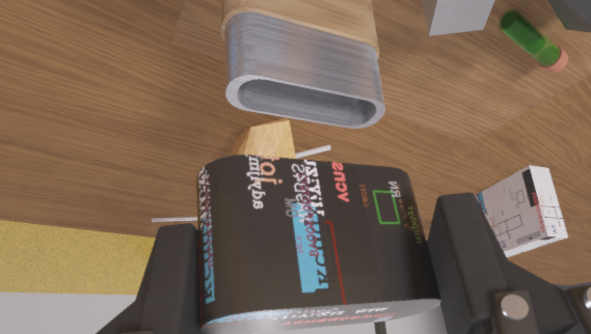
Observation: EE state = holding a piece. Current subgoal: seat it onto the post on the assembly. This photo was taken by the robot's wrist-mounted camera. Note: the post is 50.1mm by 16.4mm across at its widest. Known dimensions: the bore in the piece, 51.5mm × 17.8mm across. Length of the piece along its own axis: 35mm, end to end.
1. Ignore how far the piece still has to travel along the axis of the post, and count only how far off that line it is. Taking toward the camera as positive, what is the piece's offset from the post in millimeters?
8.8 mm
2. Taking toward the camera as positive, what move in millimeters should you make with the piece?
-8.8 mm
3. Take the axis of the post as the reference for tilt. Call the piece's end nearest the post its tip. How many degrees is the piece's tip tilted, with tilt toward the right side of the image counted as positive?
-3.4°
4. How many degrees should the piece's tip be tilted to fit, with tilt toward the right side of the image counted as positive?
3.4°
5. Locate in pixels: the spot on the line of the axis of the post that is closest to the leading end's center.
(319, 197)
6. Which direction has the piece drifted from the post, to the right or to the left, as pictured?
It has drifted to the left.
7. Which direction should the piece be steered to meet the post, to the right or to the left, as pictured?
It should be steered to the right.
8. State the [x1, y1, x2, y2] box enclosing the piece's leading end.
[197, 154, 408, 207]
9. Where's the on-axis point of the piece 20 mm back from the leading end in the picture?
(322, 256)
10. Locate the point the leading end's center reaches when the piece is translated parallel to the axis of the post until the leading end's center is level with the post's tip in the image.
(302, 86)
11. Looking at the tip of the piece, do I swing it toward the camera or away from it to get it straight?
Toward
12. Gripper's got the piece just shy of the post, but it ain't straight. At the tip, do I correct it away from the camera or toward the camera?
Toward
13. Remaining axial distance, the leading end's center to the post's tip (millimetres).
30.3 mm
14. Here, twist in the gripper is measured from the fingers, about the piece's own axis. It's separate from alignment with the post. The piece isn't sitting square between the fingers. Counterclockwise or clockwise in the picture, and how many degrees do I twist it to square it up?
Counterclockwise, 24.8°
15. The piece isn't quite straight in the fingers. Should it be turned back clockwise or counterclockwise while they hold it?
It should be turned back counterclockwise, 24.8 degrees.
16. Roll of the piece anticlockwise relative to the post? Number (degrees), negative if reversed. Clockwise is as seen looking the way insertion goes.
2.3
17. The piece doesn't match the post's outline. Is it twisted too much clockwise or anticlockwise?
anticlockwise
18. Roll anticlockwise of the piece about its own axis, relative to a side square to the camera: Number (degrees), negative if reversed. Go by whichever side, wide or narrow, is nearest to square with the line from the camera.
-22.8
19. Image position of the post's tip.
(310, 105)
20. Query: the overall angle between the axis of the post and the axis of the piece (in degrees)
6.5°
